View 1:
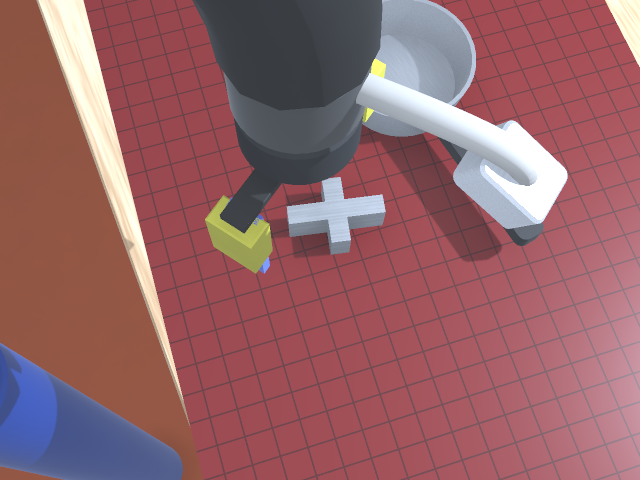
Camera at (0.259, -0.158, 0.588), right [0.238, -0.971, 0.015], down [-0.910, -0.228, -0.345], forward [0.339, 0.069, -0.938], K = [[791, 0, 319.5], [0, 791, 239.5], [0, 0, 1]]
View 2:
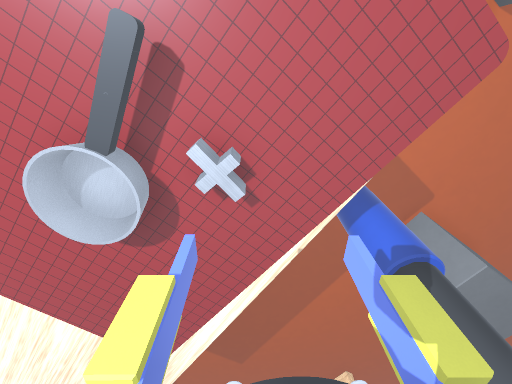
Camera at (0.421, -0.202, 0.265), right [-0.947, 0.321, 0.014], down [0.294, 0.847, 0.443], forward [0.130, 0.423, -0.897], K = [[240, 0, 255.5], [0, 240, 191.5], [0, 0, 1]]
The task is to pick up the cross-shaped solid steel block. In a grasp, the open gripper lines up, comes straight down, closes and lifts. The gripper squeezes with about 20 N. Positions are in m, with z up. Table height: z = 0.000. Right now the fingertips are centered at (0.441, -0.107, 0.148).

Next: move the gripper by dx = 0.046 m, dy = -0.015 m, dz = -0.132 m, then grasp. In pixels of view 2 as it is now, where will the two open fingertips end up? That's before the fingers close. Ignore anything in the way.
(177, 170) and (260, 171)

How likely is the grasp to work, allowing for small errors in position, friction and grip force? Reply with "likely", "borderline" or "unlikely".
likely

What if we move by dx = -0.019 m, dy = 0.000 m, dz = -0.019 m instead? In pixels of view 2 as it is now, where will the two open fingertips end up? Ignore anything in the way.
(227, 221) and (363, 222)

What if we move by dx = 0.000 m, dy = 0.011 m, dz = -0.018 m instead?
(208, 242) and (339, 242)
